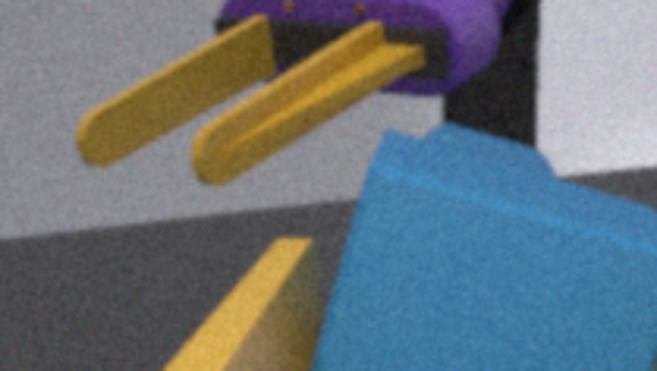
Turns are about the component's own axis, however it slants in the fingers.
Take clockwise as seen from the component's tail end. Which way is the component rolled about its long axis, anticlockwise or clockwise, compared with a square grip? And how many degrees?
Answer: clockwise, 16.8°

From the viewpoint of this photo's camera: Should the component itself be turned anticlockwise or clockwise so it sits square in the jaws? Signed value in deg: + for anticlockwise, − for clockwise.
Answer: 16.8

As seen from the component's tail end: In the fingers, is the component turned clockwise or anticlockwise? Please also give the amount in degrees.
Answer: clockwise, 16.8°
